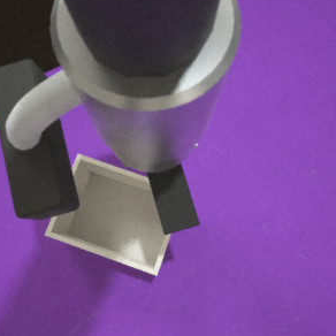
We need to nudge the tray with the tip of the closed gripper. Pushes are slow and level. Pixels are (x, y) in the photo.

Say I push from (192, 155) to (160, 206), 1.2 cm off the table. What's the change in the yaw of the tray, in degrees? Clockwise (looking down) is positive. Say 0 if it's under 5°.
27

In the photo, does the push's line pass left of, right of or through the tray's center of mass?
Right of it

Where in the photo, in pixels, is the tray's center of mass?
(120, 215)

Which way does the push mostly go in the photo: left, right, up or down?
down
